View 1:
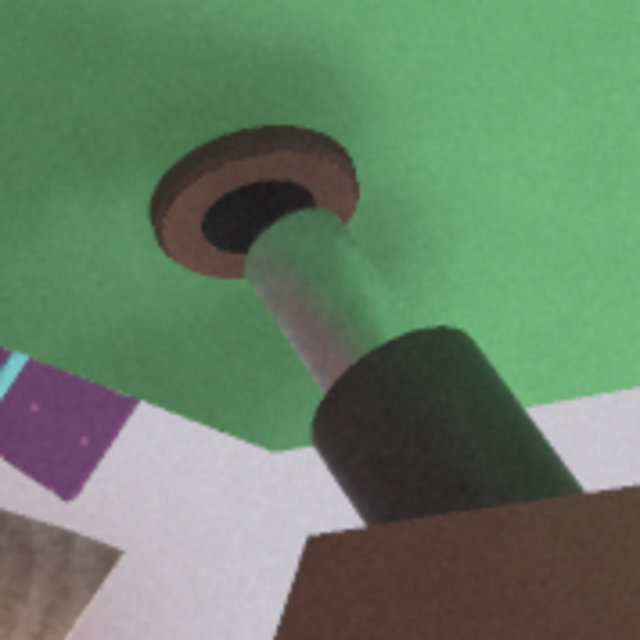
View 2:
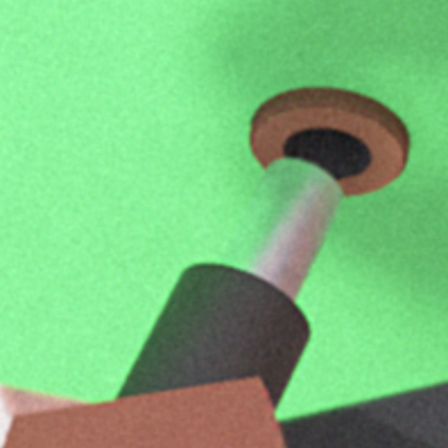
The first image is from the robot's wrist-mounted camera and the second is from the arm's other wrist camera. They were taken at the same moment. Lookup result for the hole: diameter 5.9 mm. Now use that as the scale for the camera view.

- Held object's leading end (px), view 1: (285, 237)
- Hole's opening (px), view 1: (259, 216)
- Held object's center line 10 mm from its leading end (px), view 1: (384, 380)
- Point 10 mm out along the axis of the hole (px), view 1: (304, 377)
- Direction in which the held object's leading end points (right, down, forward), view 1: [-0.46, -0.63, 0.63]
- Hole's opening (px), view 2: (327, 153)
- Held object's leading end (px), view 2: (309, 176)
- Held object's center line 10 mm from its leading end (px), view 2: (250, 295)
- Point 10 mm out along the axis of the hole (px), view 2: (310, 279)
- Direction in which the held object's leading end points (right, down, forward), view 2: [0.46, -0.72, 0.52]
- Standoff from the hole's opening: 1.9 mm
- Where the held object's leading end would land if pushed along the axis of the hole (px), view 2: (312, 154)
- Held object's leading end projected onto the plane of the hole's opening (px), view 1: (277, 209)
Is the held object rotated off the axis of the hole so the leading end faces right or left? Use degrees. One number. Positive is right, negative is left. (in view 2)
15
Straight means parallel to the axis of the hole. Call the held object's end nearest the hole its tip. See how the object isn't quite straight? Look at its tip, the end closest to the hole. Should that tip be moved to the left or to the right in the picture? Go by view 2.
Left
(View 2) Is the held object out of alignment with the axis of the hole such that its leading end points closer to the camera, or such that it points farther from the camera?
Closer
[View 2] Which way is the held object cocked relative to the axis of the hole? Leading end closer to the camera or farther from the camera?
Closer
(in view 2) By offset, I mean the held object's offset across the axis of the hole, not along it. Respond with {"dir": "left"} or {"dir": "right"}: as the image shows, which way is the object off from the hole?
{"dir": "left"}
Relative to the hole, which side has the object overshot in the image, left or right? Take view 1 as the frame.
Right
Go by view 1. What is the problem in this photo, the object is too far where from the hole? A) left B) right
B
